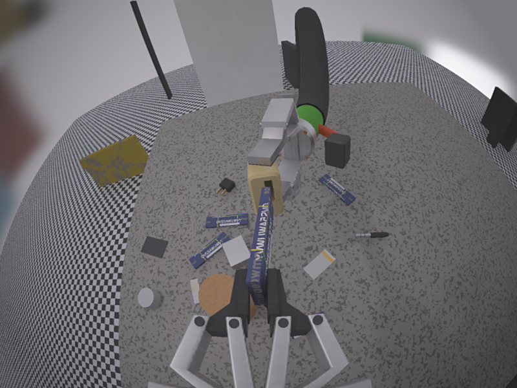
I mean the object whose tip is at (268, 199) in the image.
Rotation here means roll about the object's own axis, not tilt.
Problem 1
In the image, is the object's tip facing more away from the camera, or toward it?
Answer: Away

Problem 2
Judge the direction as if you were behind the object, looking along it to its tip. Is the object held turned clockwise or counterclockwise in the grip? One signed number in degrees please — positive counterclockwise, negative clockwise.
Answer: 9
